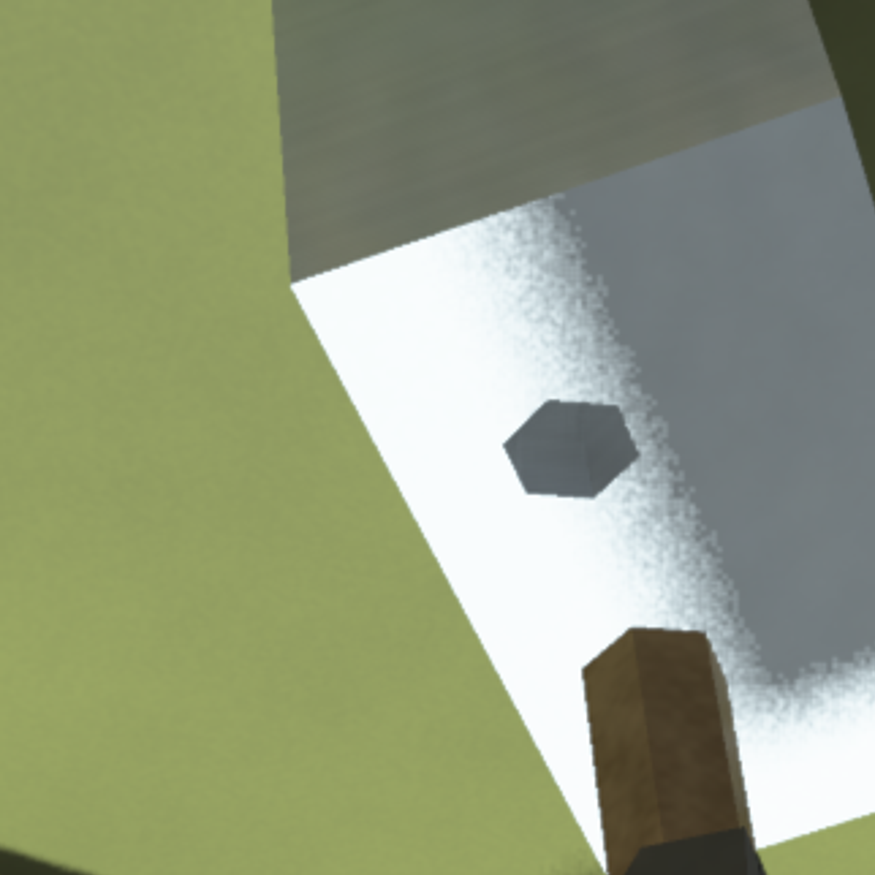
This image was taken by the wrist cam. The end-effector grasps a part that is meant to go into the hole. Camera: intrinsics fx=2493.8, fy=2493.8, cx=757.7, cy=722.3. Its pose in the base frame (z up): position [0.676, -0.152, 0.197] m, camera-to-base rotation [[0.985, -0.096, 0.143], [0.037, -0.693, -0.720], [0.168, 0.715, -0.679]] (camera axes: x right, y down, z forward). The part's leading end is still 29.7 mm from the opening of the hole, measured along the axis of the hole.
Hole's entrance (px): (571, 450)
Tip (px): (653, 669)
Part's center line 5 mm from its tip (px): (665, 746)
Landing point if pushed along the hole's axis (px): (580, 301)
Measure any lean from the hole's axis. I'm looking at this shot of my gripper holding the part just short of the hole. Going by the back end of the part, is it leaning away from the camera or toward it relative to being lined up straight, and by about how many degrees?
Away from the camera, 2°
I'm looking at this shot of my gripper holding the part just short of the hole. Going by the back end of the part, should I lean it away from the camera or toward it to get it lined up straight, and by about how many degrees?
Toward the camera, 2°
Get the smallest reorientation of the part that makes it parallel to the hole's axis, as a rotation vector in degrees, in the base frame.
[-2, 2, 0]
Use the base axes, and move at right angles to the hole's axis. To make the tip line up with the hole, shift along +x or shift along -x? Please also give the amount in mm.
1 mm -x
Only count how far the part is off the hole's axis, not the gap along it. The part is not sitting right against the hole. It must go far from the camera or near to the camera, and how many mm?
Far from the camera, by 11 mm.
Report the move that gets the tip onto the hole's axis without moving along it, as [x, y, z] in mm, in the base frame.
[-0.7, -10.9, 0.0]
